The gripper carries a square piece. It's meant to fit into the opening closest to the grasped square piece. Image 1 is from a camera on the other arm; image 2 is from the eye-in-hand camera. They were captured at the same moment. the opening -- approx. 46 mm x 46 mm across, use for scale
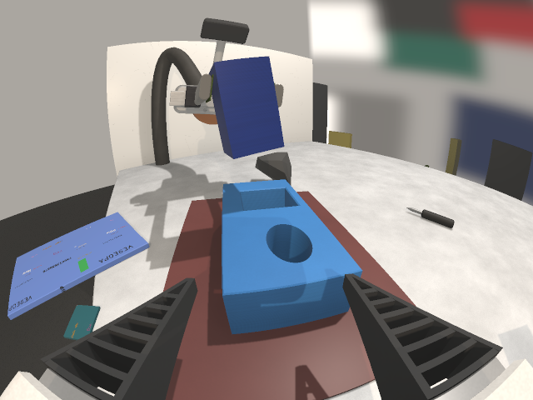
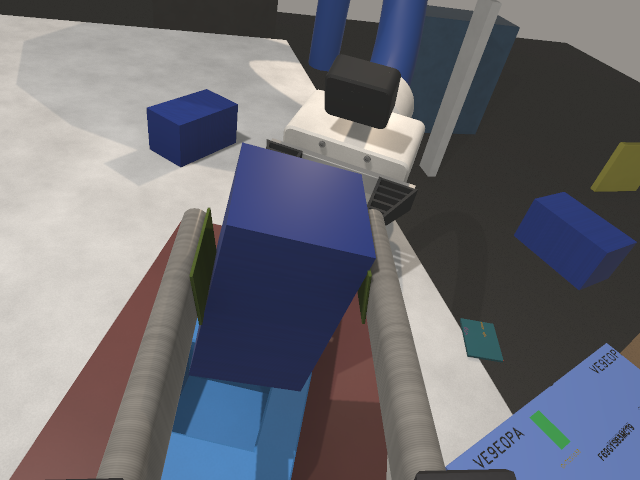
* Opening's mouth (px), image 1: (267, 197)
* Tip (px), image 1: (251, 149)
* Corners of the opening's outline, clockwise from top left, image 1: (240, 190), (285, 187), (299, 205), (244, 210)
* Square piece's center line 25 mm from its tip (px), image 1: (246, 120)
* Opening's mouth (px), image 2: (218, 390)
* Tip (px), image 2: (250, 336)
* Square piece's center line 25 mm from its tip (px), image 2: (265, 297)
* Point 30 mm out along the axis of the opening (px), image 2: (219, 350)
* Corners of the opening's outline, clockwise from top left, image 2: (188, 339), (277, 360), (253, 449), (147, 424)
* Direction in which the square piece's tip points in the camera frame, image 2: [-0.31, 0.71, 0.63]
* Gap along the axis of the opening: 44.5 mm
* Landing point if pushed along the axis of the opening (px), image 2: (244, 397)
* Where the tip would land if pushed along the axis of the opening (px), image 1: (253, 198)
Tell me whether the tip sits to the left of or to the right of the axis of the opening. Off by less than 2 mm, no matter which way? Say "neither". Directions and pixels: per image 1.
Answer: Left
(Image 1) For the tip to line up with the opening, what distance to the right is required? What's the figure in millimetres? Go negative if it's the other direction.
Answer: 12.4
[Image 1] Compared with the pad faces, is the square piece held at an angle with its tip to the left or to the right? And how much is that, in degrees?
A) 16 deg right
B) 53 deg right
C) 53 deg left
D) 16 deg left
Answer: A
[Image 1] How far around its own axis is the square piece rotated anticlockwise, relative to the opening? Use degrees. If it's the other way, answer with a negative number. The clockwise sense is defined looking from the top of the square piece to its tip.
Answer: 11
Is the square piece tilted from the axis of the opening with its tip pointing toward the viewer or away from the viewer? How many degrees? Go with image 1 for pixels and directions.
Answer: 1 deg away
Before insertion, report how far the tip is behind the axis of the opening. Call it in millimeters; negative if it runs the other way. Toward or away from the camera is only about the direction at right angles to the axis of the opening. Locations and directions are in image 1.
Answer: -1.3
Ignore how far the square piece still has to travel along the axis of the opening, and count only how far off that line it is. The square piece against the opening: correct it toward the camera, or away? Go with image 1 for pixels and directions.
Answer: away
